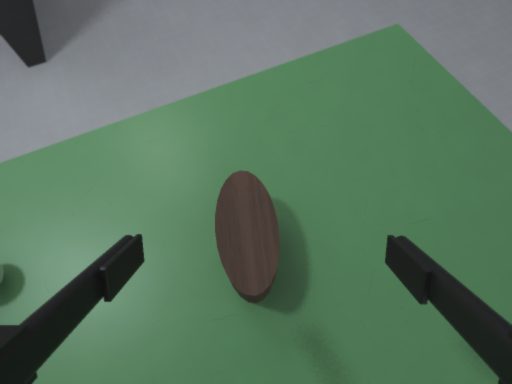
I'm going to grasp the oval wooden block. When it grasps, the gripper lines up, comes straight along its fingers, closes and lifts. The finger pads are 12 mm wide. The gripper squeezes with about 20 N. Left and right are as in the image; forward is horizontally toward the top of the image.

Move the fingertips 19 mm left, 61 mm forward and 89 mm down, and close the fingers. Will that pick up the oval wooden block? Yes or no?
Yes
